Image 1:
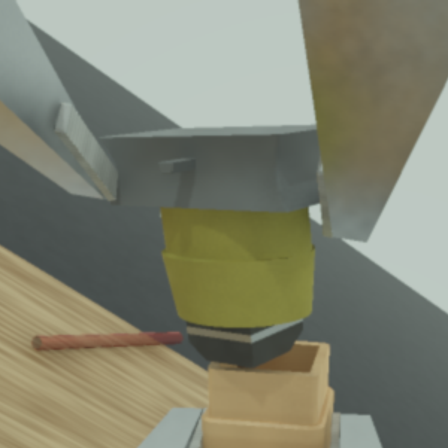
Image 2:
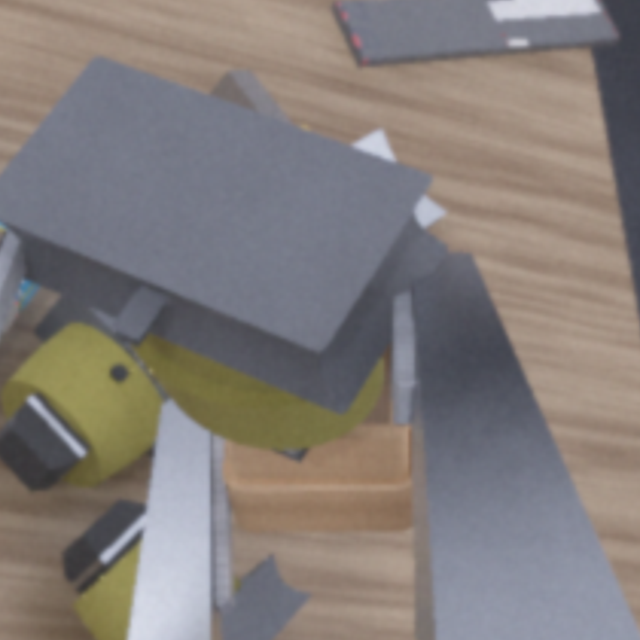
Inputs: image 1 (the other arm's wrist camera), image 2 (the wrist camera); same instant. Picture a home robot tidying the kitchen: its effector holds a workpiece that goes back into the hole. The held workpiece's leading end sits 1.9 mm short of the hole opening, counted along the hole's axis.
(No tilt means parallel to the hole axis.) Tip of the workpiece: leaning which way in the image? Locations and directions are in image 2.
Right
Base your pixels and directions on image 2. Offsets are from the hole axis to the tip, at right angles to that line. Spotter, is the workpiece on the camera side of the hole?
Yes
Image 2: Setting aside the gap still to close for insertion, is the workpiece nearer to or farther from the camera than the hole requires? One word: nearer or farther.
nearer
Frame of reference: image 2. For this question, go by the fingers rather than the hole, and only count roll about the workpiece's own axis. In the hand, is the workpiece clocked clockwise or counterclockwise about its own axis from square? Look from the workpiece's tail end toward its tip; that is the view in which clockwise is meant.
Clockwise
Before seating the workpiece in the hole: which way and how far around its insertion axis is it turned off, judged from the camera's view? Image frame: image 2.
clockwise 29°
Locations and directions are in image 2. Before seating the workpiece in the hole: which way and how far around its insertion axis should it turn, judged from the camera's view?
counterclockwise 29°
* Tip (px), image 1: [248, 355]
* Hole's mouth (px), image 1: [271, 355]
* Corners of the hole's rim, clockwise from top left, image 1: [237, 339], [320, 345], [309, 373], [218, 366]
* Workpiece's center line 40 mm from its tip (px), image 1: [227, 154]
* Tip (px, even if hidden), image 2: [285, 401]
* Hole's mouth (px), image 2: [317, 360]
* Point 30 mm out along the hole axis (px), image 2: [296, 224]
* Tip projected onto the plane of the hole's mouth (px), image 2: [286, 408]
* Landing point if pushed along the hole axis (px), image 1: [248, 364]
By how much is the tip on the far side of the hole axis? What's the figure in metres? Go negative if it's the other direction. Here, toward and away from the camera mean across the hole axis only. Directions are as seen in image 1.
-0.0063
